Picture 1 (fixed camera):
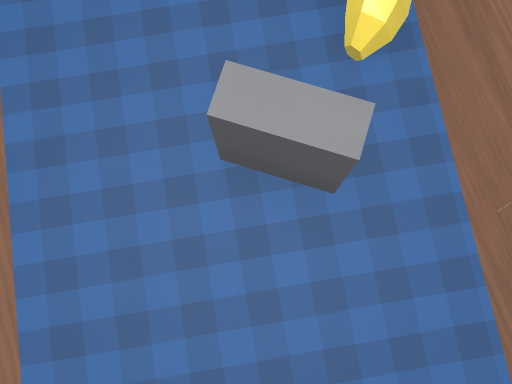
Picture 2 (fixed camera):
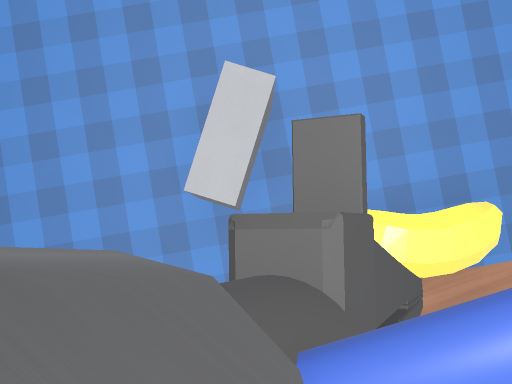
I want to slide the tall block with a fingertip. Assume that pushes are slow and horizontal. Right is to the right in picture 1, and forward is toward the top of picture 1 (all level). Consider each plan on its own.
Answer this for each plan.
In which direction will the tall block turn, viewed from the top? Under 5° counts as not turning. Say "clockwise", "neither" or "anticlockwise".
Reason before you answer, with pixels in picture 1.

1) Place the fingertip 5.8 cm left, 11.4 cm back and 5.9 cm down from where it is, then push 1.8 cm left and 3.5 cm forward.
Center of mass: [286, 135]
Path: [316, 210] to [281, 145]
The line of the push goes through the center of mass.
The fingertip meets that side 44° from head-on, so it slides along it, and the force ends up right of the center of mass.
That turns it counterclockwise.
Answer: anticlockwise

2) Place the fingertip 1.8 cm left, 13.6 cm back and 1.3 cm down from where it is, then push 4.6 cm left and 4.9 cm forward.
Center of mass: [286, 135]
Path: [426, 243] to [313, 130]
Looking along the push, its line passes 0.5 cm right of the center of mass.
Pushing on the right turns it counterclockwise.
Answer: anticlockwise

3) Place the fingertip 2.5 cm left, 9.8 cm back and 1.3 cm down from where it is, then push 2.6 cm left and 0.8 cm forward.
Center of mass: [286, 135]
Path: [405, 155] to [344, 137]
The line of the push goes through the center of mass.
That leaves almost no lever to turn it.
Answer: neither
